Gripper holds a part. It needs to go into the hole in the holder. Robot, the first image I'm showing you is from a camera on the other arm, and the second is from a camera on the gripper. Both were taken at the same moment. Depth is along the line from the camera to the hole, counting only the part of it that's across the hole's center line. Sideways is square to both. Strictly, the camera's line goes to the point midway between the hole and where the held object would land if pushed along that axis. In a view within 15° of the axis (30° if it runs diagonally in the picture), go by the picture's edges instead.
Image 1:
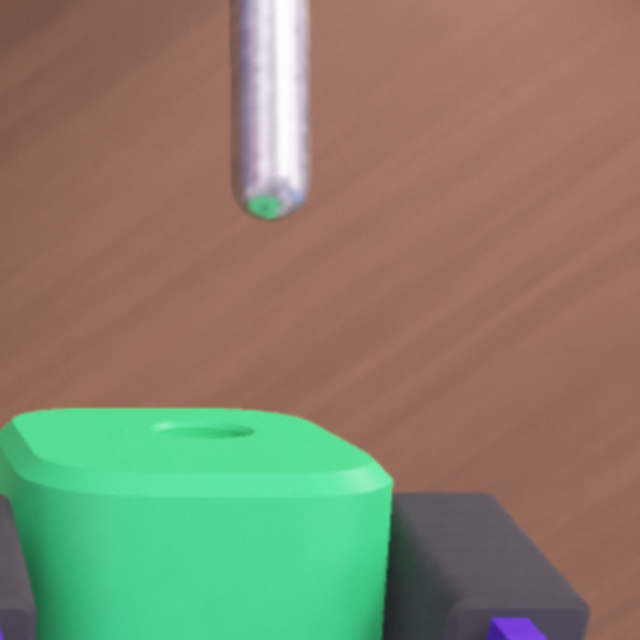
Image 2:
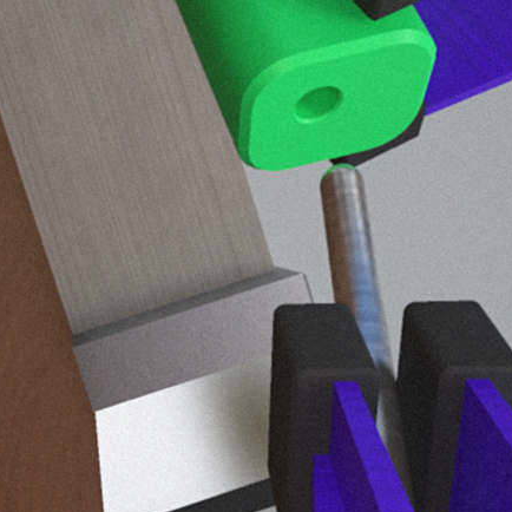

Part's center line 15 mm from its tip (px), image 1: [269, 17]
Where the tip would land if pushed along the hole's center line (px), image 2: [300, 85]

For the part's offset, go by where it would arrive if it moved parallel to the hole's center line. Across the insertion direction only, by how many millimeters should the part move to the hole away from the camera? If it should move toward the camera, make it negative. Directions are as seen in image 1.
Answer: -4.3 mm

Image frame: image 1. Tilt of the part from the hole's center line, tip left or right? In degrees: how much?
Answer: Right, 3.1°

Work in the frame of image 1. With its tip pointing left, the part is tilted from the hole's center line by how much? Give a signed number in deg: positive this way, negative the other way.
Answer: -3.1
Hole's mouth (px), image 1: [202, 429]
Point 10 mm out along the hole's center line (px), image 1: [209, 290]
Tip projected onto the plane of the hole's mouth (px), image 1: [260, 422]
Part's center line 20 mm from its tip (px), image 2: [358, 303]
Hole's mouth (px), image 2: [318, 105]
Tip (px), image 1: [271, 220]
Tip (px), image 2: [339, 169]
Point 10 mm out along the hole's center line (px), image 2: [344, 159]

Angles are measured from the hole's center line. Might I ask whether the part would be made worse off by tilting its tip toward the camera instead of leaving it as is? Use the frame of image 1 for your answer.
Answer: Yes

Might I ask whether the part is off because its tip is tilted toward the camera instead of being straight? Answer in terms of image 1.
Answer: Yes

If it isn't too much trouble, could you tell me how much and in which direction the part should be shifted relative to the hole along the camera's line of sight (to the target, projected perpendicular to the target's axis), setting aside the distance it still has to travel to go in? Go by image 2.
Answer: 5.9 mm away from the camera

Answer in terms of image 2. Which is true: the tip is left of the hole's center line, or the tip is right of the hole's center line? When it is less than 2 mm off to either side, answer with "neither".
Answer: neither
